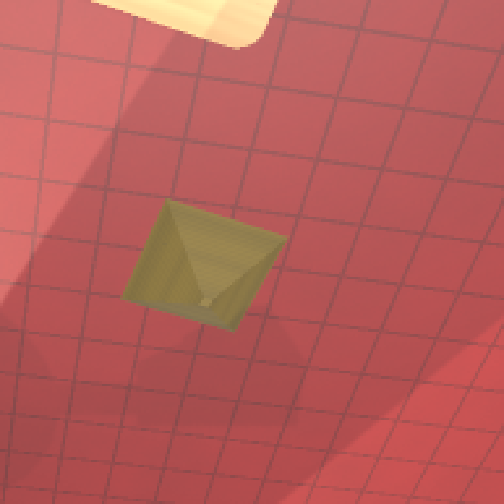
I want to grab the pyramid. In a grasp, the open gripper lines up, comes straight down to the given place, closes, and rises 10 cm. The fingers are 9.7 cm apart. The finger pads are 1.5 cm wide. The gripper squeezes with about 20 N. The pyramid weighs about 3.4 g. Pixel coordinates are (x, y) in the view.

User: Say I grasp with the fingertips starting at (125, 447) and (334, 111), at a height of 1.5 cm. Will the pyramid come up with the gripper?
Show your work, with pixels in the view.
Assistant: Way in: clear.
Between the pads: nothing. They close 0.2 cm short of it.
Answer: No
